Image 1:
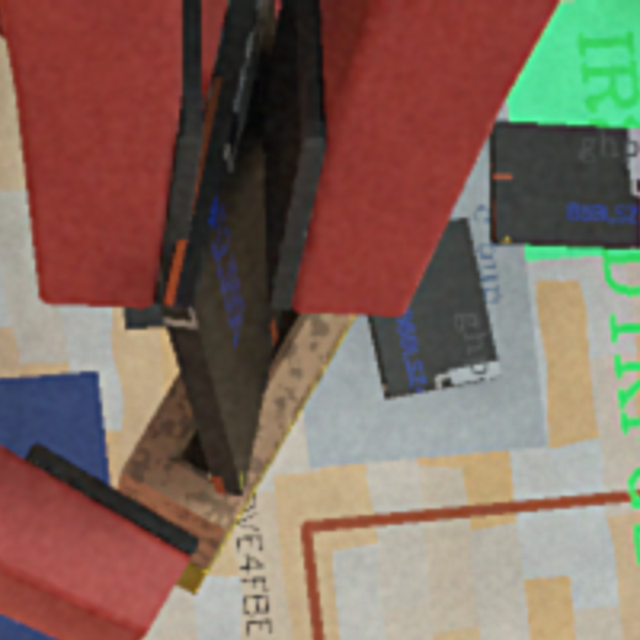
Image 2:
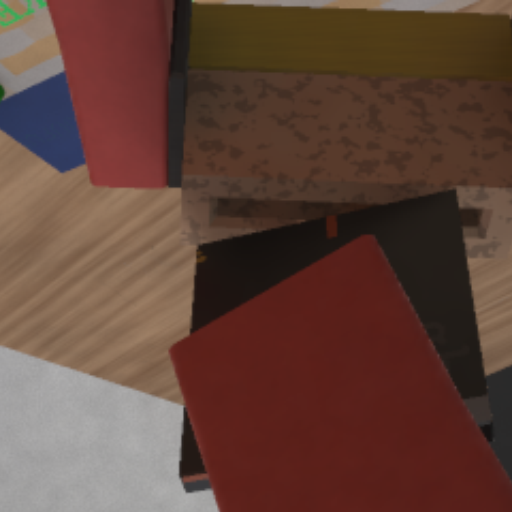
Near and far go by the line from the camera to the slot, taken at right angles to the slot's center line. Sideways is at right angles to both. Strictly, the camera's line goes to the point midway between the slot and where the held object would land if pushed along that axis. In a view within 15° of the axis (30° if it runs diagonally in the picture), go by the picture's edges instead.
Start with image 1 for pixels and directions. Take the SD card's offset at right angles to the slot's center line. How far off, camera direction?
2.1 mm too close to the camera.
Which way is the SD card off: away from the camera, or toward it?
toward
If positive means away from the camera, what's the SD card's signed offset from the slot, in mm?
-2.1 mm
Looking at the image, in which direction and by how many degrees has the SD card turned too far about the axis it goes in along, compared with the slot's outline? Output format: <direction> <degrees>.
counterclockwise 18
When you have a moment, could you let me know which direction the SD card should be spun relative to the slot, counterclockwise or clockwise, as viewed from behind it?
Clockwise
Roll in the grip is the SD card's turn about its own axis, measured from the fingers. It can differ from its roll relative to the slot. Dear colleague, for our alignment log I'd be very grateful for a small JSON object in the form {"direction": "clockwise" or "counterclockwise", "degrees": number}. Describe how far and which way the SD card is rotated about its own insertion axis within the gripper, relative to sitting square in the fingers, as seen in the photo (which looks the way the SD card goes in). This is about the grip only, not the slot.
{"direction": "clockwise", "degrees": 11}
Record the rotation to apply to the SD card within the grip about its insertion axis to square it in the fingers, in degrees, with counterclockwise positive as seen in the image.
+11°
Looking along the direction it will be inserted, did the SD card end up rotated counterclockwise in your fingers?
No
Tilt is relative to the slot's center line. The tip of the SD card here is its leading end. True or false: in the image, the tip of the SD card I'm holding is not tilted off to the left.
True
